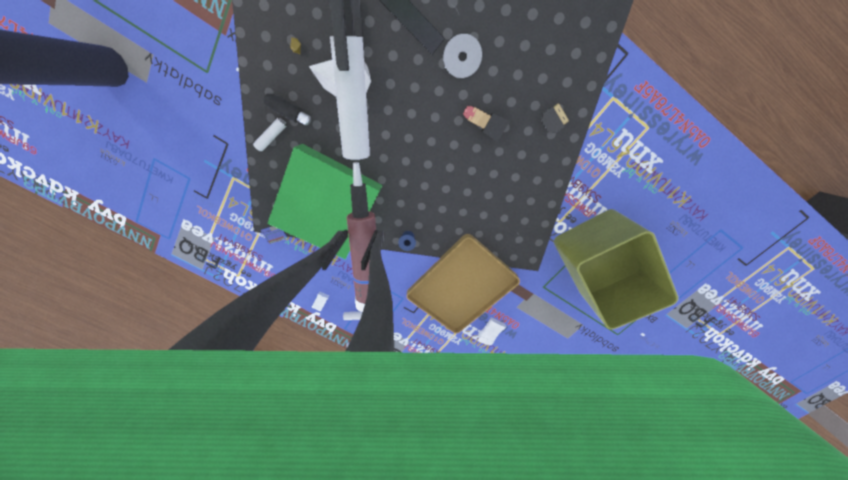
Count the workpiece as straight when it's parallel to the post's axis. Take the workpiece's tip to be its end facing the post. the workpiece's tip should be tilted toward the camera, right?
yes
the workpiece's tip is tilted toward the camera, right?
no
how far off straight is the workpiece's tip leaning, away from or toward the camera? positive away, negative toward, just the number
+5.1°
